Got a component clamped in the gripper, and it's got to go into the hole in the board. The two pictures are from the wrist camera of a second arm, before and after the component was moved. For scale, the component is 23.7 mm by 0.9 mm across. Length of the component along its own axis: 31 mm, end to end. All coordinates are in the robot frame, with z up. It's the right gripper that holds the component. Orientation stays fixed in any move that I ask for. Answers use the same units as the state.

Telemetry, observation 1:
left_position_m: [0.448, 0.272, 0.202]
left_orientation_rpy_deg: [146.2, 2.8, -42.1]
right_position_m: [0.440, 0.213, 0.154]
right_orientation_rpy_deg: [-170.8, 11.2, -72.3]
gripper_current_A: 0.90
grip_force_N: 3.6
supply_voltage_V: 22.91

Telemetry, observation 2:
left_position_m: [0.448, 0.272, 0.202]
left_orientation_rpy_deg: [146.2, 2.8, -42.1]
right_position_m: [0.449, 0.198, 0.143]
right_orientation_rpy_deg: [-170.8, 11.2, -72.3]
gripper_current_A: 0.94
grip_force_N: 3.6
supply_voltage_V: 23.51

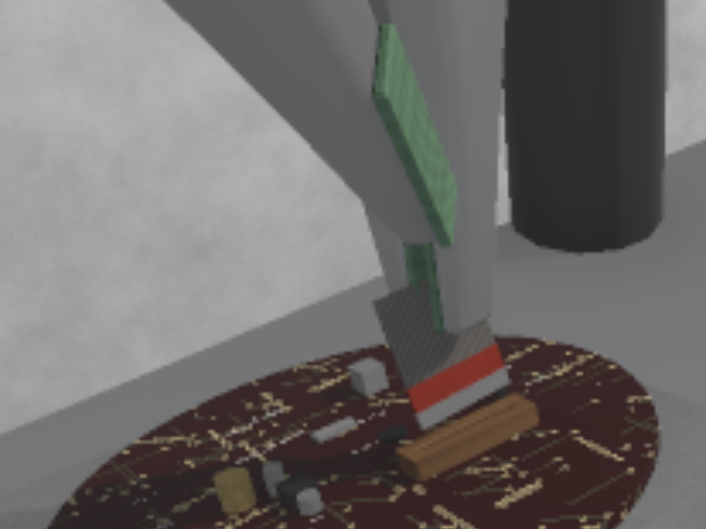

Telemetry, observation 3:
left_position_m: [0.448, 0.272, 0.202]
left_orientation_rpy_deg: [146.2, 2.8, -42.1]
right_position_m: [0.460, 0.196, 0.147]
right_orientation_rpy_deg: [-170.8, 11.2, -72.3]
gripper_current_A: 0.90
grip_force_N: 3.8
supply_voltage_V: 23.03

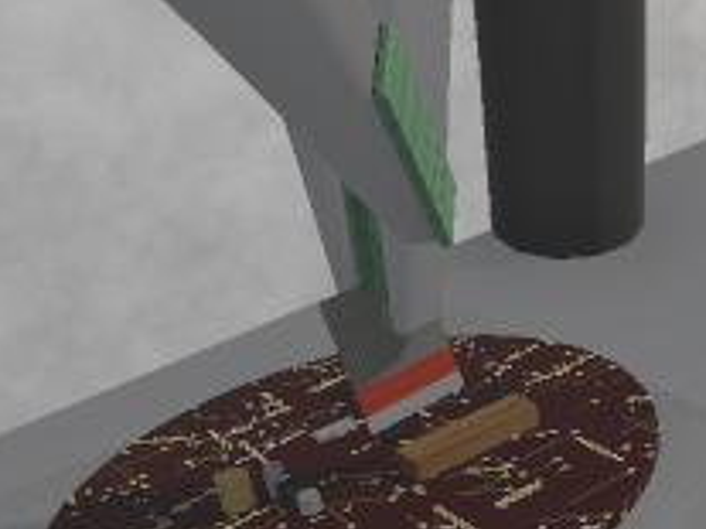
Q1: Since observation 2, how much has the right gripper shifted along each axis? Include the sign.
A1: [0.011, -0.002, 0.004]

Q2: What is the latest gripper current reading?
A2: 0.90 A

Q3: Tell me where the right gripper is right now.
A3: [0.460, 0.196, 0.147]
